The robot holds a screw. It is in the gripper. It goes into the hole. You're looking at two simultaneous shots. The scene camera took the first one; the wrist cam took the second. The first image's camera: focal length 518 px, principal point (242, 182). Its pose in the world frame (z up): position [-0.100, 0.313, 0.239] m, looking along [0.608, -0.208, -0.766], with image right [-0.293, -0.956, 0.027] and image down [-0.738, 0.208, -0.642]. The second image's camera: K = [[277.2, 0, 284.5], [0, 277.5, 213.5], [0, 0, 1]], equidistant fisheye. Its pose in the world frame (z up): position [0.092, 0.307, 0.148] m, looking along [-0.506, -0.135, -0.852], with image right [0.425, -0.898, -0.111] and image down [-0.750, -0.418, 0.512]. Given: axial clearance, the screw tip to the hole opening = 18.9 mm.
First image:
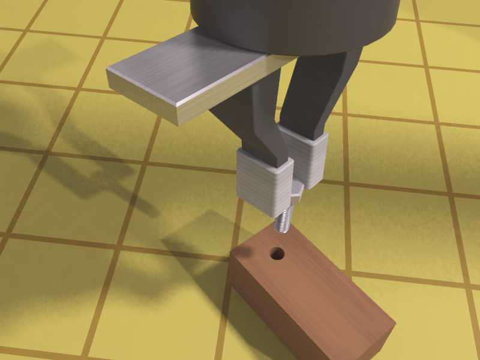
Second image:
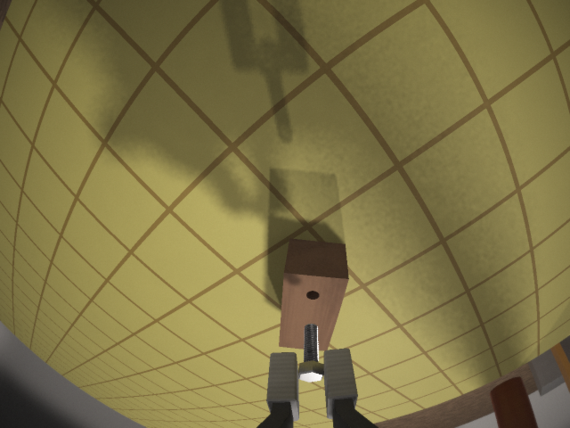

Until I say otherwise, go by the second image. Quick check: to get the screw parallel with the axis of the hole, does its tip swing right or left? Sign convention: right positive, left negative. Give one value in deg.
3
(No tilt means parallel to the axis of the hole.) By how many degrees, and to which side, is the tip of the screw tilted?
3° to the left
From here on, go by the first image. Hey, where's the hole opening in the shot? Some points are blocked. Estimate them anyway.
(277, 253)
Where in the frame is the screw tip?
(281, 227)
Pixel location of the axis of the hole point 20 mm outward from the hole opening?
(281, 225)
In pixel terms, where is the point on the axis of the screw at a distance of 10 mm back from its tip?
(284, 211)
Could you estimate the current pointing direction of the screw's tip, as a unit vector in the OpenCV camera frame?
[-0.07, 0.66, 0.75]
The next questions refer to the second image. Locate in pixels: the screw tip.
(311, 327)
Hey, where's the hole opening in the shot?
(312, 295)
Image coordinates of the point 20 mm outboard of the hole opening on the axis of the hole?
(310, 328)
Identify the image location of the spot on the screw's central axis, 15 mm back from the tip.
(310, 356)
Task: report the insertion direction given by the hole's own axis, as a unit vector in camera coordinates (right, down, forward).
[0.11, -0.51, 0.85]
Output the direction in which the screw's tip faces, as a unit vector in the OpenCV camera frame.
[0.06, -0.52, 0.85]
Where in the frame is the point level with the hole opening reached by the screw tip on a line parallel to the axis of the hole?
(312, 295)
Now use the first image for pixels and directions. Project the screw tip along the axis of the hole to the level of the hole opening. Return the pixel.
(277, 253)
